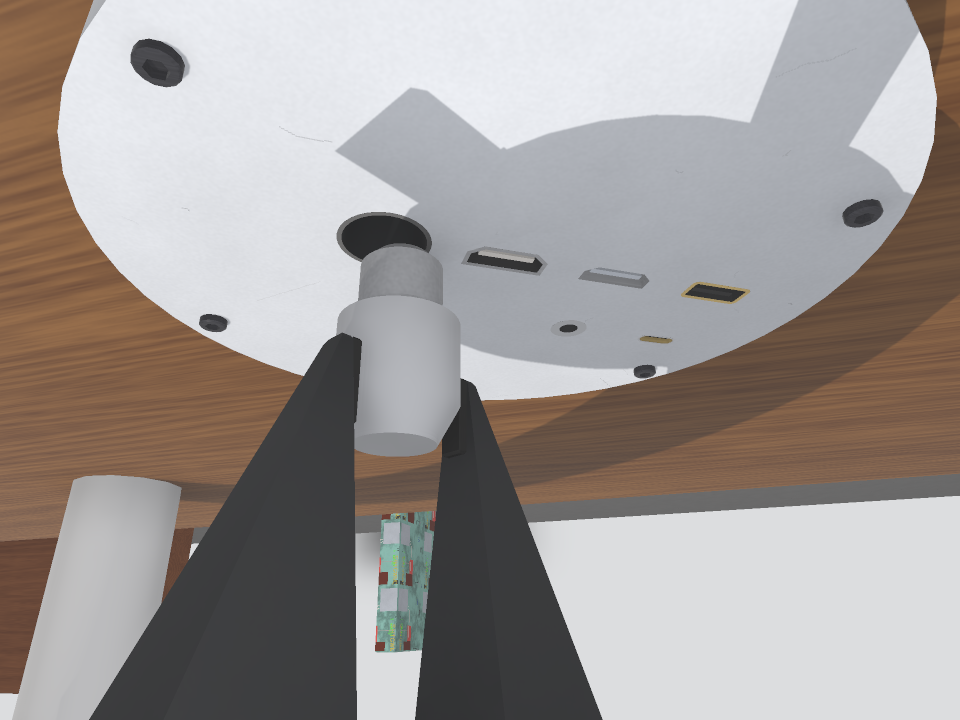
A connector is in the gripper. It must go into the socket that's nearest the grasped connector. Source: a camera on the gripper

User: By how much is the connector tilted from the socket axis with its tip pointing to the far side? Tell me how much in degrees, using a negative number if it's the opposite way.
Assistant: 0

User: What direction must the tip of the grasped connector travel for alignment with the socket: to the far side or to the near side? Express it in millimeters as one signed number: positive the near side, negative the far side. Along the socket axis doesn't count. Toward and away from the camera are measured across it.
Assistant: 3

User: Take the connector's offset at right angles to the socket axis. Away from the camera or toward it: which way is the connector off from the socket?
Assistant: away

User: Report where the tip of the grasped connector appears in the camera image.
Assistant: [402, 259]

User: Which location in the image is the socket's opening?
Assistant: [384, 241]

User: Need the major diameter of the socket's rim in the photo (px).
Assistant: 86

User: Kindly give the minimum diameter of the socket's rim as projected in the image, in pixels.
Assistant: 49

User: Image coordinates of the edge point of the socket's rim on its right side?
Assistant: [426, 244]

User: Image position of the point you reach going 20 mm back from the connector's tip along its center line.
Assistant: [398, 356]

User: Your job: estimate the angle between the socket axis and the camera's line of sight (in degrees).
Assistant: 55

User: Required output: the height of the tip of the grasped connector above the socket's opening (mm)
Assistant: 2

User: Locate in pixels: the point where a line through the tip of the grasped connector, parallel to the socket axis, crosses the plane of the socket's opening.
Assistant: [403, 252]

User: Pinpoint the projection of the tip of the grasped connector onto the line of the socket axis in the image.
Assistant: [384, 248]

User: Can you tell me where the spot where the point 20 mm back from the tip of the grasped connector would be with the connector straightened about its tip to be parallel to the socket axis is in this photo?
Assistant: [398, 356]
